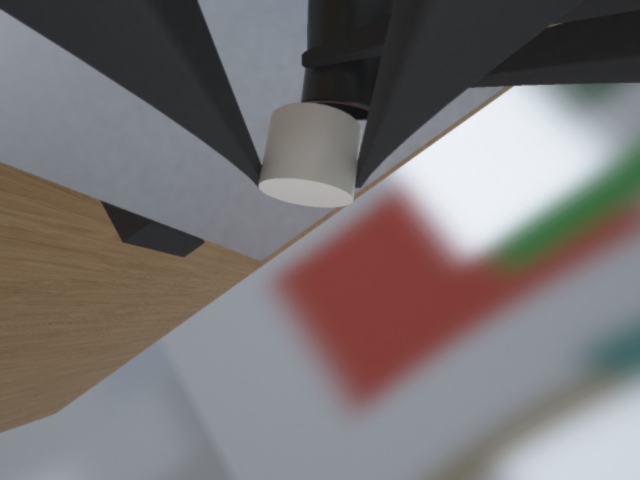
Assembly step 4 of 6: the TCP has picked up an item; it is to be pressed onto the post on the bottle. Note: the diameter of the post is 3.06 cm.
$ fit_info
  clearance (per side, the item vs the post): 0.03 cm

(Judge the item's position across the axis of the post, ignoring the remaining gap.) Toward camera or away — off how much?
3 mm toward the camera.
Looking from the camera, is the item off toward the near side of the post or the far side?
Near side
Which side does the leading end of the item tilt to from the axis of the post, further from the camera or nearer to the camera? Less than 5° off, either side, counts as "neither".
further
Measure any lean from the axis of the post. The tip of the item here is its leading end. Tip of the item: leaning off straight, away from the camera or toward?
Away
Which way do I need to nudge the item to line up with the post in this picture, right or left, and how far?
Right, 8 mm
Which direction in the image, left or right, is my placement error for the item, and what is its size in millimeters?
Left, 8 mm
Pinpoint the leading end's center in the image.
[316, 127]
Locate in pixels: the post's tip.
[340, 111]
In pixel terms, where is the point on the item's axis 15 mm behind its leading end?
[310, 165]
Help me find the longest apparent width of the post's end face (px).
78
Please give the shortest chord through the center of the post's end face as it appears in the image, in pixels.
17
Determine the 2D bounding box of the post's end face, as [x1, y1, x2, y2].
[302, 100, 379, 120]
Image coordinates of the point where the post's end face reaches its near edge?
[343, 102]
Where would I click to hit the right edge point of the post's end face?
[378, 117]
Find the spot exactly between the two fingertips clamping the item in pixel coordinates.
[310, 183]
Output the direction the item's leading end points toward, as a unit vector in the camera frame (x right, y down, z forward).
[0.13, -0.98, 0.16]
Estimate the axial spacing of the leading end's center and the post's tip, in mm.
7
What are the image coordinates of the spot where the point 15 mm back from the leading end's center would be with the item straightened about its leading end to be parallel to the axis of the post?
[310, 167]
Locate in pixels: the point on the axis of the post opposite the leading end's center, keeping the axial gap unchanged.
[337, 131]
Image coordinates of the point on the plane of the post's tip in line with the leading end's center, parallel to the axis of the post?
[318, 106]
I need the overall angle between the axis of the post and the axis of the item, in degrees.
17.4
